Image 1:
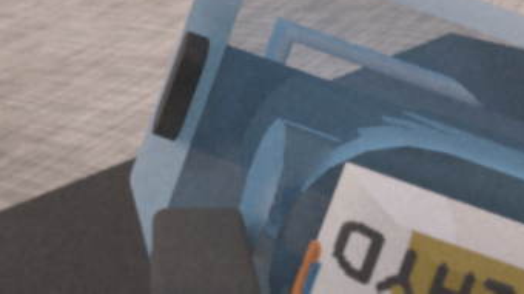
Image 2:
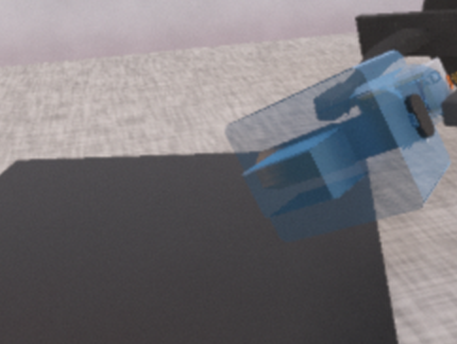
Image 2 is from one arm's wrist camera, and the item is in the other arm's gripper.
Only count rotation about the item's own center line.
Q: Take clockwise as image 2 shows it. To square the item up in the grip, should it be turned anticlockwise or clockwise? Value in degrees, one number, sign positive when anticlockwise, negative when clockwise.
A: -20
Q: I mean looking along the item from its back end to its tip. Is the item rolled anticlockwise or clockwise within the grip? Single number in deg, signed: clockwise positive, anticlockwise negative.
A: 20
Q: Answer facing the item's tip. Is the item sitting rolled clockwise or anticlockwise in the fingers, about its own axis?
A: Anticlockwise
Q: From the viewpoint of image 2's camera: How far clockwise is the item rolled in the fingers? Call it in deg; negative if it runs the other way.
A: -20
